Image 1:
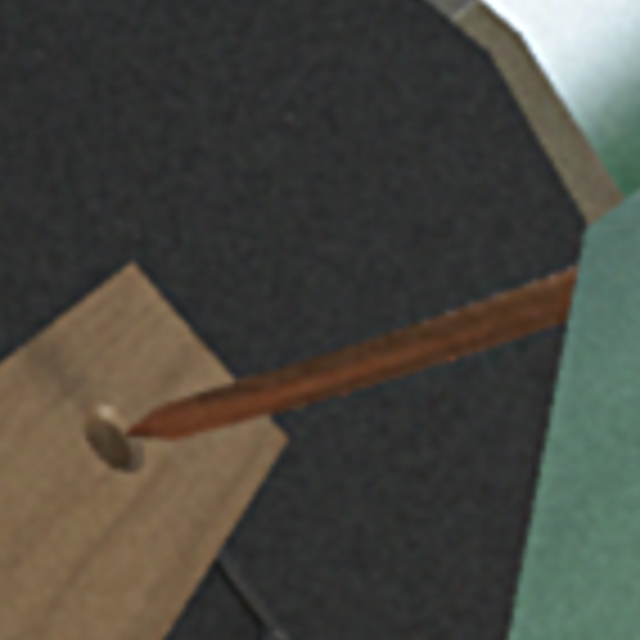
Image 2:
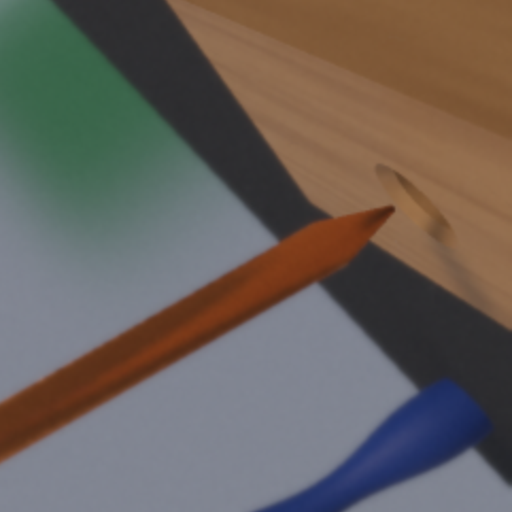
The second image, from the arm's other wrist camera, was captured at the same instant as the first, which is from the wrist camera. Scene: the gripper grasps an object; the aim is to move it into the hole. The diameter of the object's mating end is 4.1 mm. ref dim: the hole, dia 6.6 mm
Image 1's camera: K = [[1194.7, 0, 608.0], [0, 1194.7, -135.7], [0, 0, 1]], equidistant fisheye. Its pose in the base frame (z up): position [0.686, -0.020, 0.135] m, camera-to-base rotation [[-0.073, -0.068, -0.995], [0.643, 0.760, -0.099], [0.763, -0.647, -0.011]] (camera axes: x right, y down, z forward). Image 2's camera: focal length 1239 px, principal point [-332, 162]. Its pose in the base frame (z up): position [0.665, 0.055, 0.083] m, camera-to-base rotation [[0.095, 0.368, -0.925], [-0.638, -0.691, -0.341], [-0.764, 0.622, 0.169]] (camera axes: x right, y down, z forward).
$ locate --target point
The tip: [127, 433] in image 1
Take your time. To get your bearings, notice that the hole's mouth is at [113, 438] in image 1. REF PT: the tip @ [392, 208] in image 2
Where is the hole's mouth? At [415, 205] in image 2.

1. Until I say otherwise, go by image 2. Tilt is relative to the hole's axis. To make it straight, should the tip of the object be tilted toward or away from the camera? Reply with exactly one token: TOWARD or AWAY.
TOWARD
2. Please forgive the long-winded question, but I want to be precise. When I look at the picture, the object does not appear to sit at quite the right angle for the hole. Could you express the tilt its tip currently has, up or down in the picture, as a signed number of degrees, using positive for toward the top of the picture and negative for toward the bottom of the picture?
-5°
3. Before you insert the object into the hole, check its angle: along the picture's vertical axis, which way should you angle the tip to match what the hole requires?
Up
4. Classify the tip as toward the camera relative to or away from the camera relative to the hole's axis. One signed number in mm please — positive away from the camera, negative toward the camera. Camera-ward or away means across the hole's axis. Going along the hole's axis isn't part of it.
0.2
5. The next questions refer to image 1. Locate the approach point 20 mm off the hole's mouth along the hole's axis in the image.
[239, 340]
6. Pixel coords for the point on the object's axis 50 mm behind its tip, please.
[543, 303]
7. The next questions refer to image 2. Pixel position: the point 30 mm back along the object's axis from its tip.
[74, 390]
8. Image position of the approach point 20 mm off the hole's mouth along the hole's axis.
[205, 355]
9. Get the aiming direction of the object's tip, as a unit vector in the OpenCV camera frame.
[0.88, -0.47, 0.08]
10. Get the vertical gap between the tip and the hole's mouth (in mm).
1.3 mm
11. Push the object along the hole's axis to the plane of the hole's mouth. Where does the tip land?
[407, 197]
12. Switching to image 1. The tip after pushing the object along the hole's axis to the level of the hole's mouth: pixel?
[119, 439]
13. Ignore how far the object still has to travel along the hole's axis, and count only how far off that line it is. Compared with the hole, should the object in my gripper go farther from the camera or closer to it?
It should go closer to the camera.
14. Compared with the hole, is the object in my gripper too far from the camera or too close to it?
It's too far from the camera.
